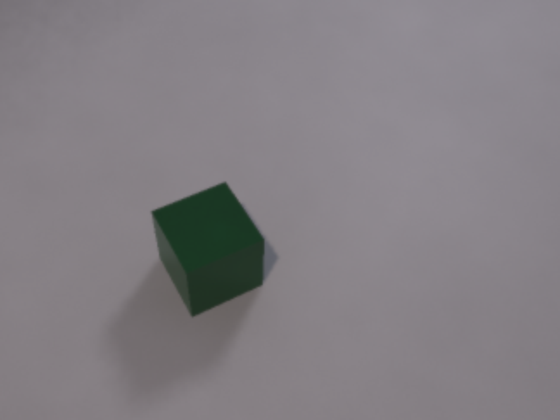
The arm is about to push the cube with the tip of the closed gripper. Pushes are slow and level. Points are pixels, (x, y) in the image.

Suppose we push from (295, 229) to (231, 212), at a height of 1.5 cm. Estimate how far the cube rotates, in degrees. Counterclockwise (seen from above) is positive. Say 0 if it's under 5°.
23
